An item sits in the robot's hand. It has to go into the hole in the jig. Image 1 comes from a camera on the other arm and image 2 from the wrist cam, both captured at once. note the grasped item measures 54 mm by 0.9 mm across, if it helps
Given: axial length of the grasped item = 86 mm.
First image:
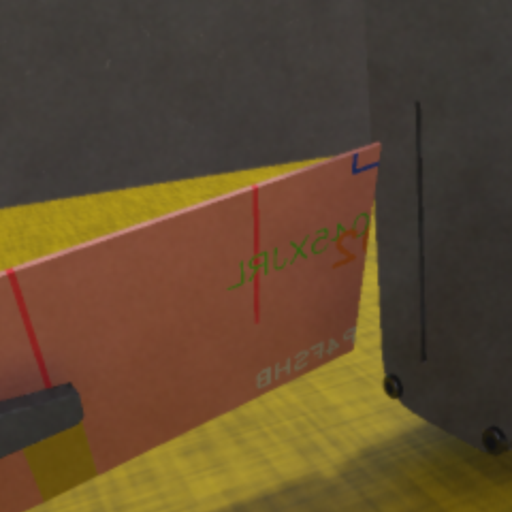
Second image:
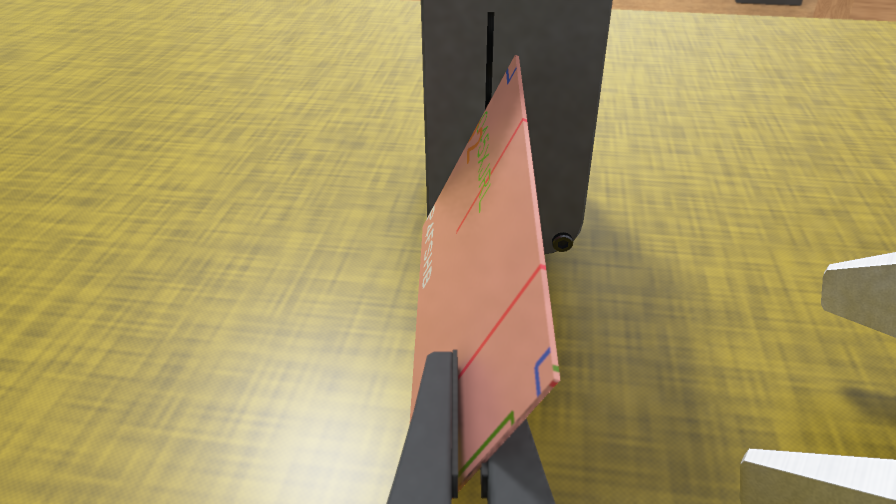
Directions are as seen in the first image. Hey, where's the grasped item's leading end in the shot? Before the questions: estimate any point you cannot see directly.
[364, 259]

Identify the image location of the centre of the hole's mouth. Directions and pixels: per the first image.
[421, 242]

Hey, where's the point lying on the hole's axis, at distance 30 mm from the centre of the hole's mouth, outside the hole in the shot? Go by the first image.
[297, 277]

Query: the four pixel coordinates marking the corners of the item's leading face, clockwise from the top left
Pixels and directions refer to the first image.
[377, 148], [381, 151], [354, 346], [352, 343]

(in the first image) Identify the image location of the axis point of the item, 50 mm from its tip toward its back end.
[138, 356]

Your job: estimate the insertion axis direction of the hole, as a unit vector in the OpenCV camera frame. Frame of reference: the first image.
[0.81, -0.29, 0.50]

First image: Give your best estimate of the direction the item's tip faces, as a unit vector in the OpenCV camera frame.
[0.80, -0.40, 0.44]

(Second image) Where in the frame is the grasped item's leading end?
[465, 149]

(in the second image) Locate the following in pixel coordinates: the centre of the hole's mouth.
[487, 121]

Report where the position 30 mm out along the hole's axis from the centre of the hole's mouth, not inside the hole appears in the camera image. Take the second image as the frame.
[492, 182]

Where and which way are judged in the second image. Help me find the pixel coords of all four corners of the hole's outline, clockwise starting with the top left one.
[487, 15], [494, 15], [487, 210], [482, 210]

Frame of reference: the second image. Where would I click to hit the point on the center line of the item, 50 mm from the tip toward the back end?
[466, 301]

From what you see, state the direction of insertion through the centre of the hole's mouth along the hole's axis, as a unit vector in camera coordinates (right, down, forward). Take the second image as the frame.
[0.00, -0.59, 0.81]

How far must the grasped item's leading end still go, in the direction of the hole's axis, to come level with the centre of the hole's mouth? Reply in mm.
10 mm

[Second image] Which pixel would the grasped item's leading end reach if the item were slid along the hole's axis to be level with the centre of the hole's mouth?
[465, 130]

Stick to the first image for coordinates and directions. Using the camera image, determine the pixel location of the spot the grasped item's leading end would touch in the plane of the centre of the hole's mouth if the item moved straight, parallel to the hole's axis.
[404, 248]

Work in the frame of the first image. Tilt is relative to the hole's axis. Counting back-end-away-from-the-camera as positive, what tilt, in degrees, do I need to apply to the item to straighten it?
-3 degrees

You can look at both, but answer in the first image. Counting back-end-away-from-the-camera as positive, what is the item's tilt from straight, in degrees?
3 degrees

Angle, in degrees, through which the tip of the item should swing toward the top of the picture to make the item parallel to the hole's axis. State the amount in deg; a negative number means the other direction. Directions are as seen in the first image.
-6

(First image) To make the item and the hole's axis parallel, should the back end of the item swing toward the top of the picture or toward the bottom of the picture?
up

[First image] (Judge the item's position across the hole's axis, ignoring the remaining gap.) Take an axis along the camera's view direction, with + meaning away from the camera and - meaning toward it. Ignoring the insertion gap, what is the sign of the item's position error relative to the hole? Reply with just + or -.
+

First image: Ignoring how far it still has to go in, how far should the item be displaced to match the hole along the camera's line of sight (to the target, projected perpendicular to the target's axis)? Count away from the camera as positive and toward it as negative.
-6 mm

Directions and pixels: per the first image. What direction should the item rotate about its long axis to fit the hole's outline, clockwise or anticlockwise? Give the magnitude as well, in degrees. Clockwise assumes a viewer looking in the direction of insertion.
anticlockwise, 24 deg

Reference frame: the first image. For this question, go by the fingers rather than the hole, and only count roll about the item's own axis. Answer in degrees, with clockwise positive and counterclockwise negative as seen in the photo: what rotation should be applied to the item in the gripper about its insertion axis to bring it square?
-24°

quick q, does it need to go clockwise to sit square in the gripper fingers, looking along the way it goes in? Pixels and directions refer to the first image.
no

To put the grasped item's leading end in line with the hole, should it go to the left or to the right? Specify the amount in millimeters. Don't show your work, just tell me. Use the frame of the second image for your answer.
right, 6 mm

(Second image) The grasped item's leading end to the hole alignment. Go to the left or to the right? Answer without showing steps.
right
